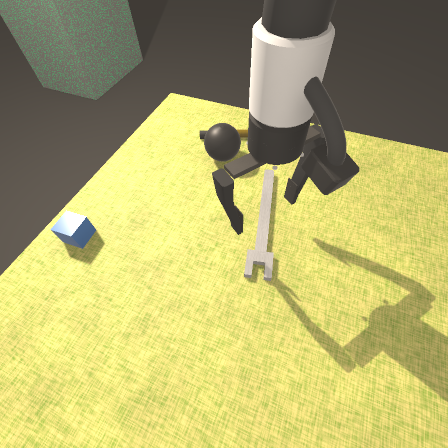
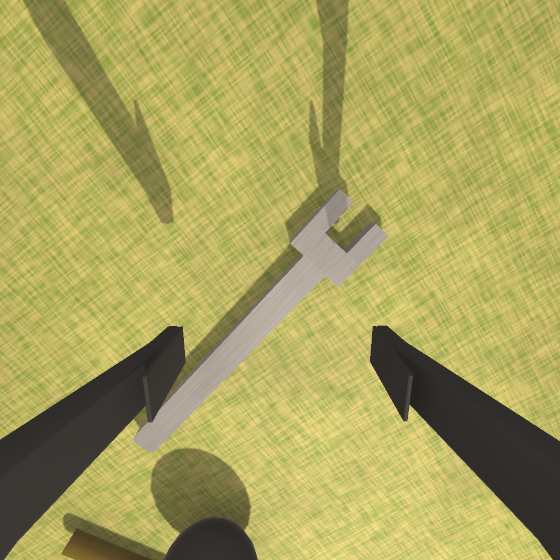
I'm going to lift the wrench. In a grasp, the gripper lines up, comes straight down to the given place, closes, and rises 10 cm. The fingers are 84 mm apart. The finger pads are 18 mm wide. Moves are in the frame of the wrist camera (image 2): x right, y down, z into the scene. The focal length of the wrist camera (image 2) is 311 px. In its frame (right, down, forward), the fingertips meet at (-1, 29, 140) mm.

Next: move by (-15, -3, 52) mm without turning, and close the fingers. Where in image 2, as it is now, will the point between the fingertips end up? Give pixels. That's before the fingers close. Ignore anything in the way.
(254, 321)

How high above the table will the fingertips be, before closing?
4 mm

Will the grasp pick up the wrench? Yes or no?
Yes
